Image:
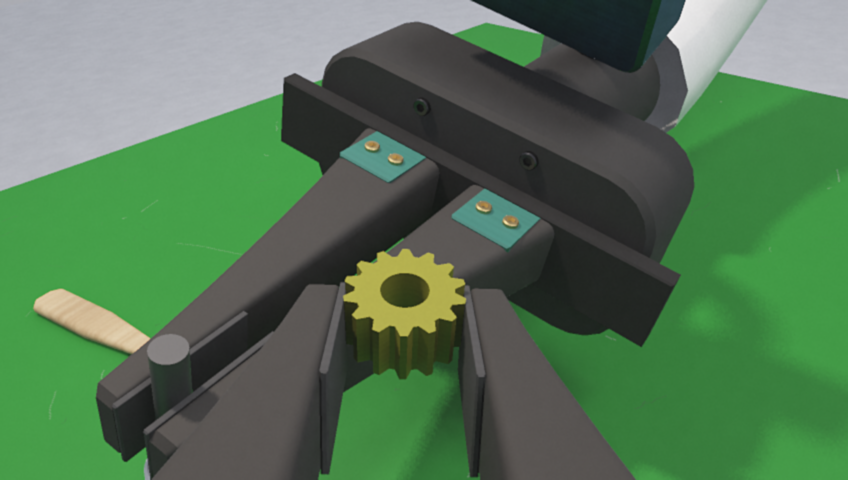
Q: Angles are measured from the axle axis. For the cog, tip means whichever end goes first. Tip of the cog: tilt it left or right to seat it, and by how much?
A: Left by 7°

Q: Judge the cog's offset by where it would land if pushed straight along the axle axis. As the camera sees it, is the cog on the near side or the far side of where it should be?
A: the far side

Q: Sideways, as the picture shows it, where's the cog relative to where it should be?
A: Too far right

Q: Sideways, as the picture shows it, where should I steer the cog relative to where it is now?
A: Further left
